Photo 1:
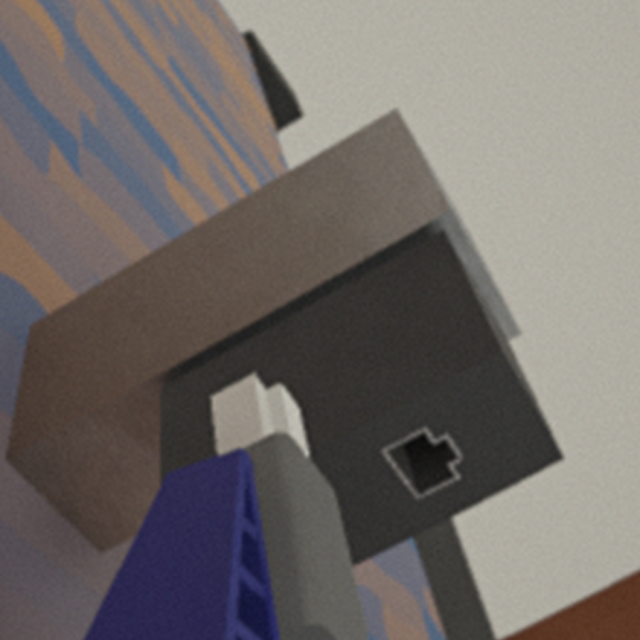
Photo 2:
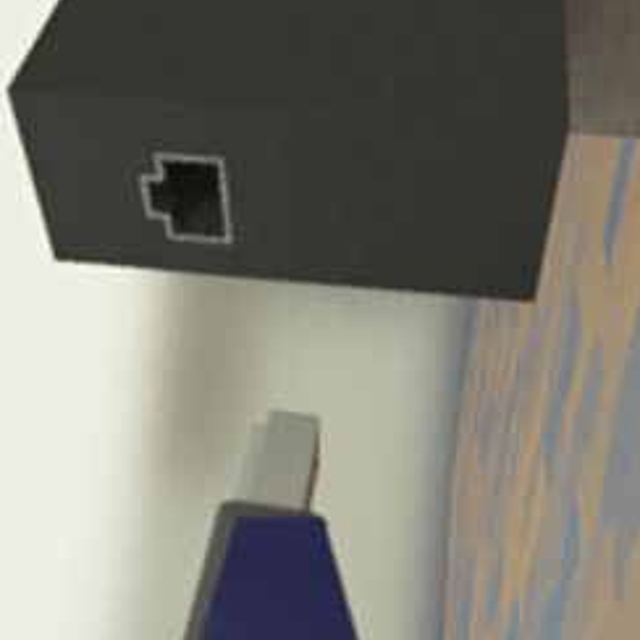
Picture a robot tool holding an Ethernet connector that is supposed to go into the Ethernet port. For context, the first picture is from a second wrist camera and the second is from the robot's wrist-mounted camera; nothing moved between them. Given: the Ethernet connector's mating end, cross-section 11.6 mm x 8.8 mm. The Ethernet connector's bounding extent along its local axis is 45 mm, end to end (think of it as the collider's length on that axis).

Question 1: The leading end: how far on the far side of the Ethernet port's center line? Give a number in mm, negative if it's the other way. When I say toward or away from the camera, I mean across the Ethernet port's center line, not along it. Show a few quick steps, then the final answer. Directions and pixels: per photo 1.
Photo 1: leading end at (254, 413), Ethernet port at (421, 464)
Photo 2: leading end at (295, 437), Ethernet port at (194, 199)
Let g be the gap along the axis, d the offset away from photo 1's camera, and s the offset to the right in photo 1
s ≈ -22.3 mm
In photo 1 it looks -13.4 mm out along the axis: 0.68 g + 0.73 d + 0.07 s = -13.4
In photo 2 it looks 25.4 mm out along the axis: 0.68 g - 0.73 d + 0.01 s = 25.4
Solving: g = 10.1 mm, d = -25.7 mm
Answer: -25.7
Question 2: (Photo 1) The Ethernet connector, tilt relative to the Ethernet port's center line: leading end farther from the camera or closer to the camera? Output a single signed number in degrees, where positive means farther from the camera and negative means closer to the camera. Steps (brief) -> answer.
If it were straight, the Ethernet connector would be seen about 38° from end-on
It's seen about 38° from end-on
Its rear end leans 38 - 38 = 0°
Answer: 0
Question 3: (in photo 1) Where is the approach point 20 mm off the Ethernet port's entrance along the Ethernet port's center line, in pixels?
(448, 553)
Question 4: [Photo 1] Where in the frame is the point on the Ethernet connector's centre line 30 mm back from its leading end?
(279, 569)
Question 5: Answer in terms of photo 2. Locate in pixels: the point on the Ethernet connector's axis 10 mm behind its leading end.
(281, 501)
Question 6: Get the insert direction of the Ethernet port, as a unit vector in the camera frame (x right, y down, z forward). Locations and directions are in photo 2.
[0.15, -0.73, 0.66]
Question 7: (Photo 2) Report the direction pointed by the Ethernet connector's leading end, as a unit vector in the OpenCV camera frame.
[0.18, -0.73, 0.66]
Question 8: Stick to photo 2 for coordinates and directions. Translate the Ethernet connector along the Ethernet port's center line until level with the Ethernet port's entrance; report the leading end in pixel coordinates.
(306, 379)
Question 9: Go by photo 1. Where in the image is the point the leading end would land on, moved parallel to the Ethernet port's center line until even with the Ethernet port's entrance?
(249, 370)
